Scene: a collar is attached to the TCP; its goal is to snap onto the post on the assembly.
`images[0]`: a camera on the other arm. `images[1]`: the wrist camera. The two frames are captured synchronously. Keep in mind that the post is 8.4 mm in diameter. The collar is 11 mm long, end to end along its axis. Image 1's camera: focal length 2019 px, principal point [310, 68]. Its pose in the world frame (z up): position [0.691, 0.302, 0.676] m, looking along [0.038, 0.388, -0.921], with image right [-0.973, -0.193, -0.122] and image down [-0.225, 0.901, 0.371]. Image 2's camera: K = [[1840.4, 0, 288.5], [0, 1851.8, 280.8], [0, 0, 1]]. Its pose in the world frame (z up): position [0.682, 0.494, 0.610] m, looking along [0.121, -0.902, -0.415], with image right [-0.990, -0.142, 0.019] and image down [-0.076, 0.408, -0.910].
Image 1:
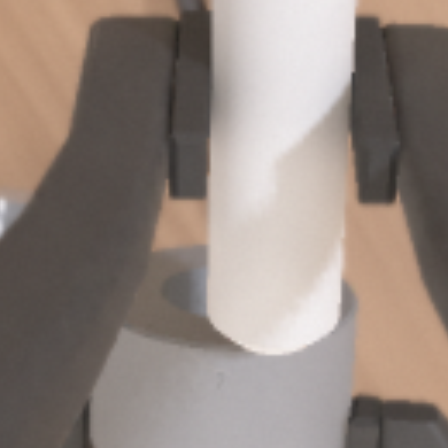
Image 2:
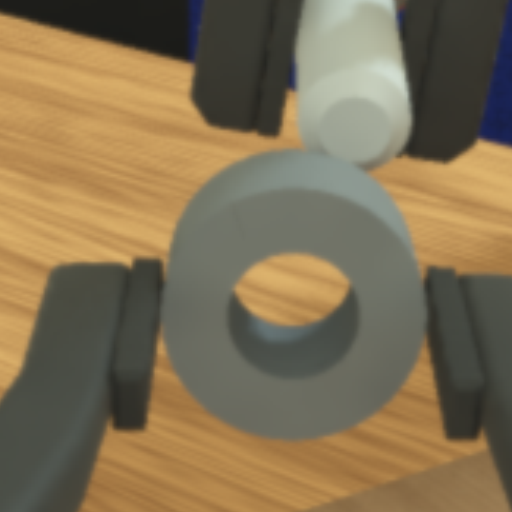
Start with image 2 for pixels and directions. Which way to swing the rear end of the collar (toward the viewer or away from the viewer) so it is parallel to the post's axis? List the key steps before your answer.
Leading end at [291, 268]
10 mm back along its center line: [293, 313]
If it were straight, that would be at [292, 338]
The difference has a component of 23.0 px toward the viewer
At about 12.59 px/mm, that's 23.0 / 12.59 = 1.8 mm
Its rear end leans asin(1.8 / 10) = 10° that way, so its leading end points away from the viewer
Answer: Away
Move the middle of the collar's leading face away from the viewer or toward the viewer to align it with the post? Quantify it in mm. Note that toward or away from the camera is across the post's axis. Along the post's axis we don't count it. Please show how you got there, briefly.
Image 2: leading end at [291, 268], post at [355, 130]
Image 1: leading end at [226, 291], post at [272, 330]
Let g be the gap along the axis, d the offset away from image 2's camera, and s the offset to the right in image 2
s ≈ -5.1 mm
In image 2 it looks 9.6 mm out along the axis: 0.42 g + 0.91 d + 0.04 s = 9.6
In image 1 it looks -2.6 mm out along the axis: 0.83 g - 0.55 d + 0.11 s = -2.6
Solving: g = 3.6 mm, d = 9.1 mm
Answer: 9.1 mm toward
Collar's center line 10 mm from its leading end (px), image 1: [220, 423]
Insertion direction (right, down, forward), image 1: [0.04, -0.89, -0.45]
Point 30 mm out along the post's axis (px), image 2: [373, 343]
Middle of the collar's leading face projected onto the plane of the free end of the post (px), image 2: [291, 244]
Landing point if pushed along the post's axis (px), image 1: [227, 246]
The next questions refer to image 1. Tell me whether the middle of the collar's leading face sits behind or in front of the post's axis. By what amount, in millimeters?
10.0 mm behind
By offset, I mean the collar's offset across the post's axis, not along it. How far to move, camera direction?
10.0 mm toward the camera.
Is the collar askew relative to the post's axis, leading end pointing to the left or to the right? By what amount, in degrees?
1 degree right
